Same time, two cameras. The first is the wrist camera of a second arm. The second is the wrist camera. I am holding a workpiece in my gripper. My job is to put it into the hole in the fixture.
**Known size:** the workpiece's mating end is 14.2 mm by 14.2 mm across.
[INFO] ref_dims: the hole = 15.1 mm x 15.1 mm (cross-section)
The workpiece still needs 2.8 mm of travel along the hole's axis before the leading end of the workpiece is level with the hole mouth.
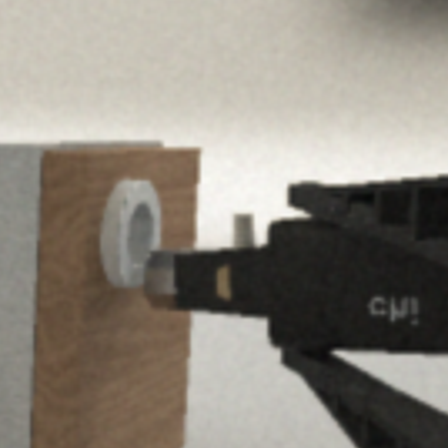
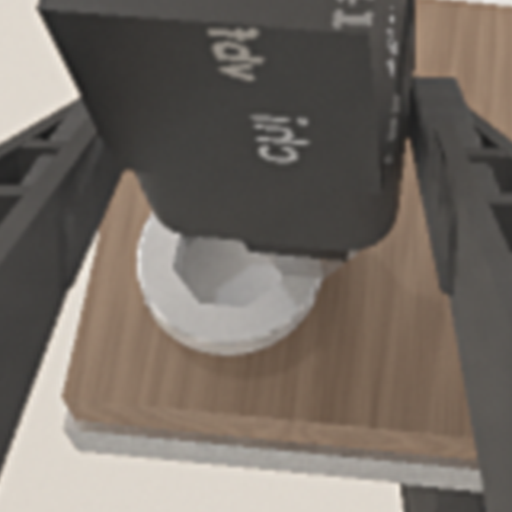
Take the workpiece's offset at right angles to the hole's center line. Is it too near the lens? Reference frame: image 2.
No

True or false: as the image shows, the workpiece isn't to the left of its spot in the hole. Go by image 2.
True

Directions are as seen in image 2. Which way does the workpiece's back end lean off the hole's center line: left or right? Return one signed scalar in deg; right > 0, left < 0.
-5.6

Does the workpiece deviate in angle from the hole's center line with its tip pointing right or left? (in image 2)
right

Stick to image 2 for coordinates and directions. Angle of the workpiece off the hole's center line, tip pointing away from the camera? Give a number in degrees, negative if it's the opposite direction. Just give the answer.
-0.8

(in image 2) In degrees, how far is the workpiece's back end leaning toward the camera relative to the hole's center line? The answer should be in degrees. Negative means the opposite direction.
-0.8

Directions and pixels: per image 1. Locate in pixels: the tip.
[155, 278]

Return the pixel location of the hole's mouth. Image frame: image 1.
[140, 234]

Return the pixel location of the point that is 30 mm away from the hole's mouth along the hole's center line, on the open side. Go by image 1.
[268, 245]

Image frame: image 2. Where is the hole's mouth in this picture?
[230, 253]

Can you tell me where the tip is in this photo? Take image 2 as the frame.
[310, 230]

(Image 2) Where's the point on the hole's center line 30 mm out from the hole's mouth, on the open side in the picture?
[219, 155]

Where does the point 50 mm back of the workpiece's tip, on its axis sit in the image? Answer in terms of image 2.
[269, 32]

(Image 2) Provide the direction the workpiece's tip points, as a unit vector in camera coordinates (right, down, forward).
[0.03, 0.55, 0.83]

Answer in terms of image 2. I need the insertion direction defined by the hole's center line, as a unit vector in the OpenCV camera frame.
[-0.07, 0.54, 0.84]

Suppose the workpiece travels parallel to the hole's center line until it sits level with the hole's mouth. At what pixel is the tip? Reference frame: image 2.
[310, 238]

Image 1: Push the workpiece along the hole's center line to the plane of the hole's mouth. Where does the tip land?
[144, 277]

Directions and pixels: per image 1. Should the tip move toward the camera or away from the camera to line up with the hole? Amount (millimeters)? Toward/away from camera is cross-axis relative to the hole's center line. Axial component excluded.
toward, 4.8 mm

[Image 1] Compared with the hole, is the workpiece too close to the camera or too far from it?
Too far

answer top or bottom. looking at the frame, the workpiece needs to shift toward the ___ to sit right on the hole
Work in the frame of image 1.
top
